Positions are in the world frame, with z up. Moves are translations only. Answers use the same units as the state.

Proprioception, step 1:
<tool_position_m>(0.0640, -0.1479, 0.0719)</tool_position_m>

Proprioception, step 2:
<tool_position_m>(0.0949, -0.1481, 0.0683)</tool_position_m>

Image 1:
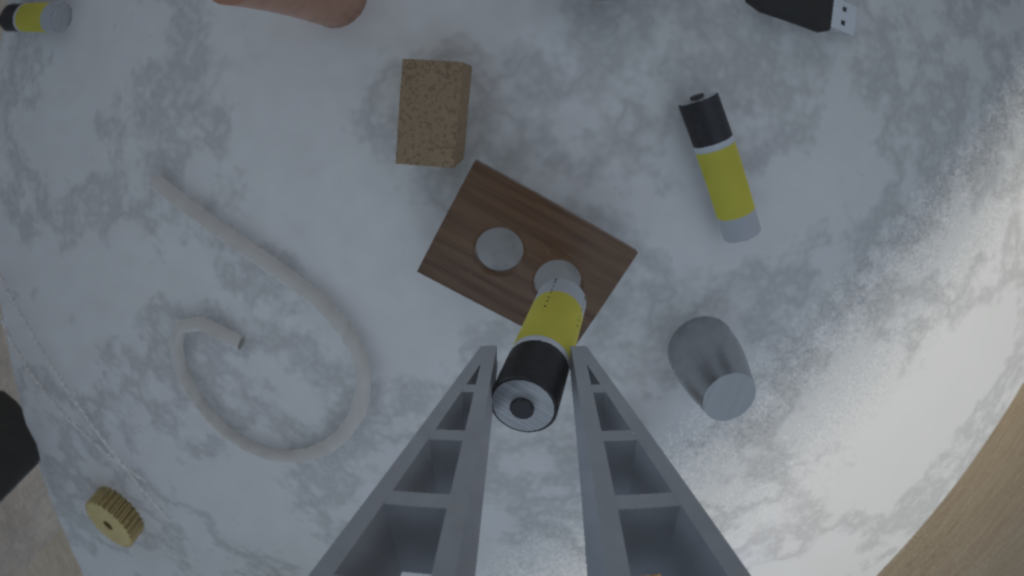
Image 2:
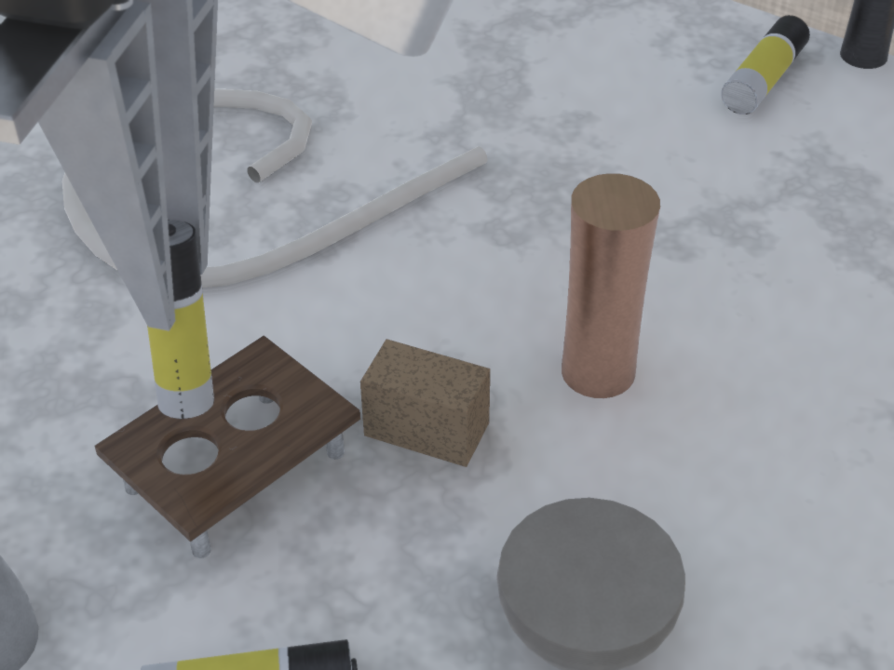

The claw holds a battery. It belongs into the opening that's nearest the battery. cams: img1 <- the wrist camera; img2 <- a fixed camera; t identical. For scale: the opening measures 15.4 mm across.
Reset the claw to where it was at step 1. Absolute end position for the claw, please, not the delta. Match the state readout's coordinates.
(0.0640, -0.1479, 0.0719)
